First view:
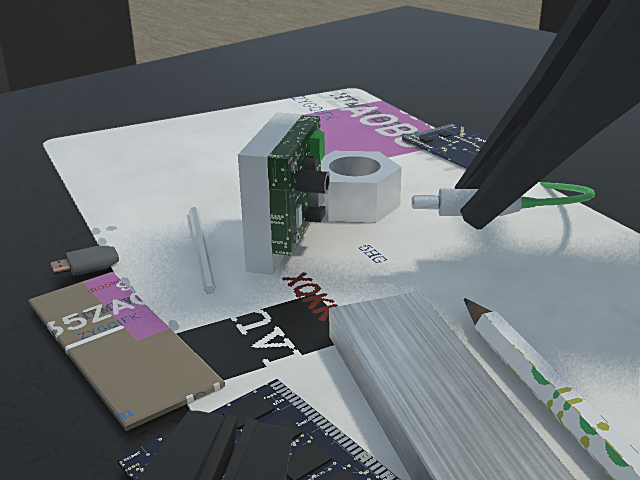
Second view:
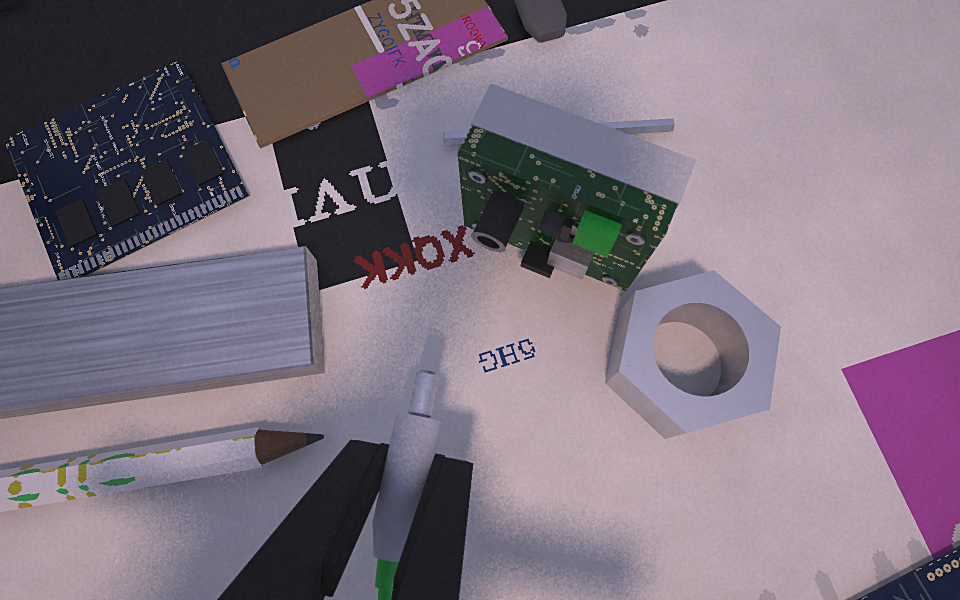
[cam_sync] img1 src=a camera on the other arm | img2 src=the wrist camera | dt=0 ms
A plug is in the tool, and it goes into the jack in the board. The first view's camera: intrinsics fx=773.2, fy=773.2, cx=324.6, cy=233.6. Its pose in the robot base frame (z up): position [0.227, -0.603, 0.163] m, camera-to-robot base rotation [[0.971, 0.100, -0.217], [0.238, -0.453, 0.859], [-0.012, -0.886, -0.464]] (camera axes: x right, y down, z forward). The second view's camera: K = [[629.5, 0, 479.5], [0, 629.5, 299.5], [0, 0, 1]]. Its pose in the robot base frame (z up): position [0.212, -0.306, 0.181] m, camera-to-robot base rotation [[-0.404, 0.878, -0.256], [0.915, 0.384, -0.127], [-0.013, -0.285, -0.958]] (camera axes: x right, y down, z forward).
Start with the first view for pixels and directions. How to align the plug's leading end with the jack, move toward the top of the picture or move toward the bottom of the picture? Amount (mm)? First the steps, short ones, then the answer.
Leading end at [411, 202], jack at [327, 182]
Gap along the axis ≈ 34.1 mm
Pushed straight in, it lands at [327, 194]
Its miss has a component of 11.6 px toward the bottom of the picture
Scale that way ≈ 2.5 px/mm
Offset = 11.6 / 2.5 = 4.6 mm
Final answer: Up, 4.6 mm
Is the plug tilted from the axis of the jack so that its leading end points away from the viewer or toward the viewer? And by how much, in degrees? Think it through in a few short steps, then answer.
If it were straight, the plug would be seen about 84° from end-on
It's seen about 96° from end-on
Its tail end leans 96 - 84 = 12° away from the viewer, so its leading end points toward the viewer
Final answer: Toward, 12°
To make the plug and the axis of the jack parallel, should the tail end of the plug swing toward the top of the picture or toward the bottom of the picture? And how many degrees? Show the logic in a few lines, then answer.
Leading end at [411, 202]
30 mm back along its center line: [488, 202]
If it were straight, that would be at [489, 209]
The difference has a component of 6.7 px toward the top of the picture
At about 2.59 px/mm, that's 6.7 / 2.59 = 2.6 mm
Its tail end leans asin(2.6 / 30) = 5° that way, so its leading end points toward the bottom of the picture
Final answer: Down, 5°
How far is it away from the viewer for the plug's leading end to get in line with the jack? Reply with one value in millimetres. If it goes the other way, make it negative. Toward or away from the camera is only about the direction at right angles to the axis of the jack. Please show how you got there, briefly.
The first view: leading end at [411, 202], jack at [327, 182]
The second view: leading end at [428, 371], jack at [488, 242]
Let g be the gap along the axis, d the offset away from the first view's camera, and s the offset downward in the first view
s ≈ 4.6 mm
In the first view it looks 33.6 mm out along the axis: 0.98 g + 0.22 d = 33.6
In the second view it looks 0.2 mm across the axis (right is positive): 0.96 d - 0.27 s = 0.2
Solving: g = 33.9 mm, d = 1.5 mm
Final answer: -1.5
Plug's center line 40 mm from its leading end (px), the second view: [391, 548]
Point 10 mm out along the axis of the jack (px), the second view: [471, 277]
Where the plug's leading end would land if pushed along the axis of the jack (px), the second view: [486, 248]
